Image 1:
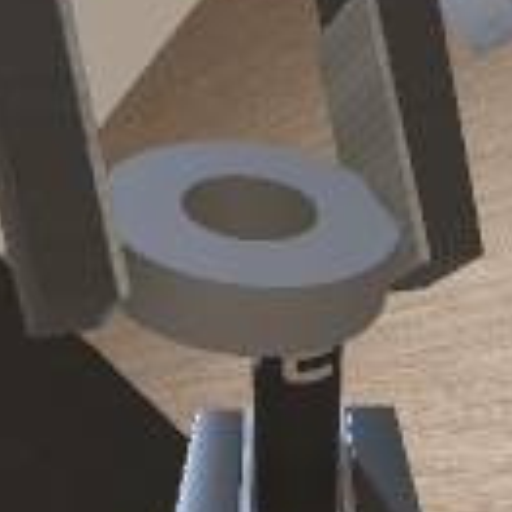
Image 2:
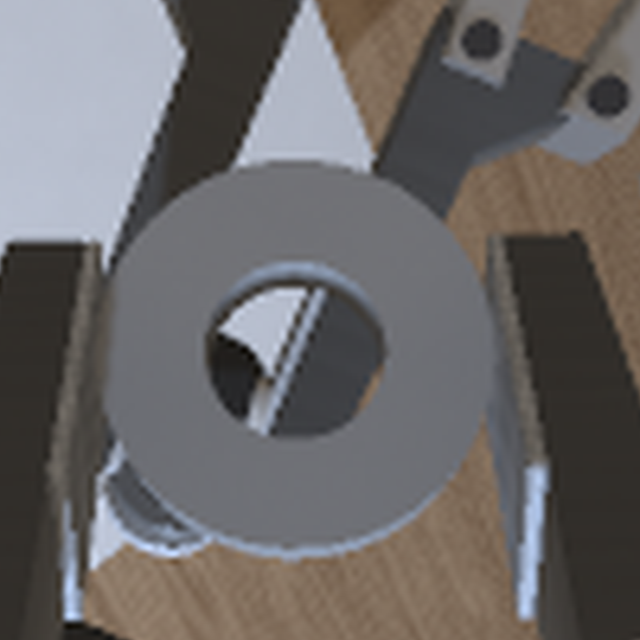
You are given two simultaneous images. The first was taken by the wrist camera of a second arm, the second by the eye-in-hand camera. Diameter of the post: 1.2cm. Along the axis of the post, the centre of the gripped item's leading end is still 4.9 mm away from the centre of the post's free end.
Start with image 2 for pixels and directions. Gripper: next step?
Swing the gripped item's tail end 7° right, pivoting on its leading end. Shift the gripped item 7.6 mm left. Then guide it straight on.

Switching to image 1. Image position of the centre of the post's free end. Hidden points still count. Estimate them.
[298, 292]

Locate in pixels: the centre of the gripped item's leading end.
[243, 275]

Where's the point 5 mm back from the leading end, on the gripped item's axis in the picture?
[247, 238]

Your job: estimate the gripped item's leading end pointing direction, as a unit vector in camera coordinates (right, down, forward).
[-0.12, 0.74, 0.67]

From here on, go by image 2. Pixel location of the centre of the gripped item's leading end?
[295, 370]

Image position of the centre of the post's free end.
[209, 389]

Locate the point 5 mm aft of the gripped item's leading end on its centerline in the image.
[295, 359]

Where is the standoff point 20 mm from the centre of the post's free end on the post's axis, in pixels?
[226, 347]

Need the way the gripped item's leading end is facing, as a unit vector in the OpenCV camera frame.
[0.02, 0.19, 0.98]

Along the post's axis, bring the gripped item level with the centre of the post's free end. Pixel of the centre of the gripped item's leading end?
[289, 380]

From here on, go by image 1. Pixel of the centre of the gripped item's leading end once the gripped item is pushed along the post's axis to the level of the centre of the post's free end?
[244, 309]
